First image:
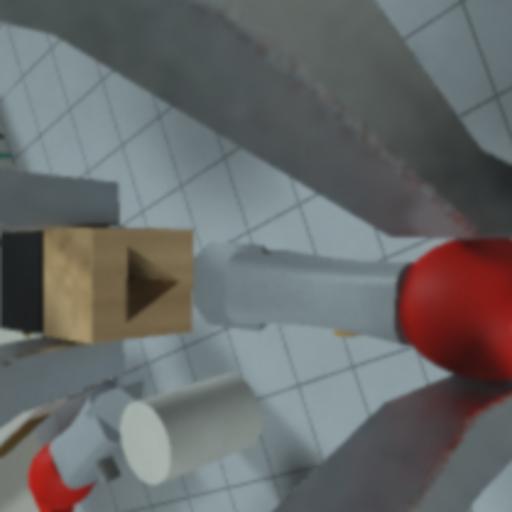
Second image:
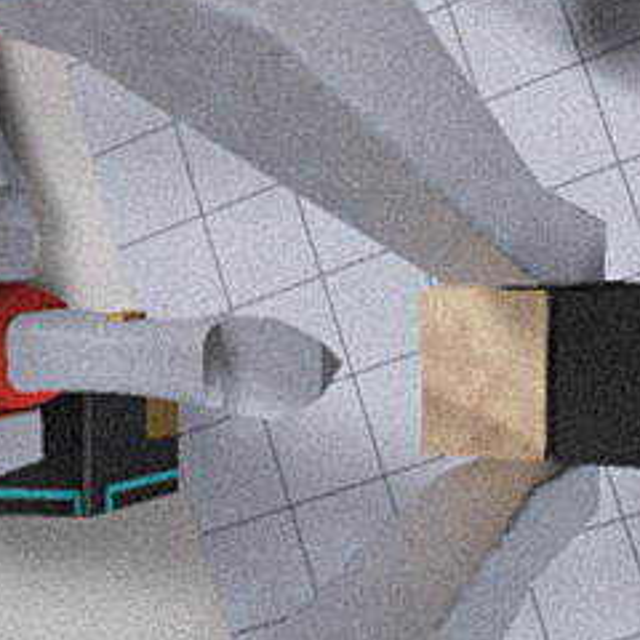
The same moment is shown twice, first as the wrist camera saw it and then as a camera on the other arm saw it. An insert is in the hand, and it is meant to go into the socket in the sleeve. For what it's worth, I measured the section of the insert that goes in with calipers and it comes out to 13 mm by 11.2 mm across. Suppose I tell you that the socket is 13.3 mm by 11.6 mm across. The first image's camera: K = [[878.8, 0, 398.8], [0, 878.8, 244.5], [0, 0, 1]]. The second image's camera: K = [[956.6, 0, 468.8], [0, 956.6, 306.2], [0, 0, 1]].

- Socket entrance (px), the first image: (145, 283)
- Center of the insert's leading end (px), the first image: (203, 279)
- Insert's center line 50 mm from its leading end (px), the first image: (470, 305)
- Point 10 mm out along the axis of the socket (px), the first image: (182, 286)
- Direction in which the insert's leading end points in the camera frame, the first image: [-0.82, -0.05, 0.57]
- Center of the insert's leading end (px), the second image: (328, 367)
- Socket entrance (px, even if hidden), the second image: (448, 359)
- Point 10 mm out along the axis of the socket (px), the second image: (373, 356)
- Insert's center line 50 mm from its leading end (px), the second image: (15, 345)
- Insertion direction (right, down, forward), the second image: [0.96, 0.02, -0.28]
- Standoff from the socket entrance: 15.9 mm
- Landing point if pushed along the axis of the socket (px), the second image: (446, 372)
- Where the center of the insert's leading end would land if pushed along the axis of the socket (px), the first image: (142, 274)

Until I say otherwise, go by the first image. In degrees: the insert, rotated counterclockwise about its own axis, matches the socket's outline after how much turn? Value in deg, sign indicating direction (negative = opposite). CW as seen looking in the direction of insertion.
0

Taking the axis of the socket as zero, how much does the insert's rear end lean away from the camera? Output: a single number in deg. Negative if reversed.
2

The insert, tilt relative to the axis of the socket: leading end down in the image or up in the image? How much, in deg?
Up, 1 degree

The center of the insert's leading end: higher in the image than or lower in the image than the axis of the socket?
Higher

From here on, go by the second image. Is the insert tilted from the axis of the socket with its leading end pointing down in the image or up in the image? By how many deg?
Down, 1 degree
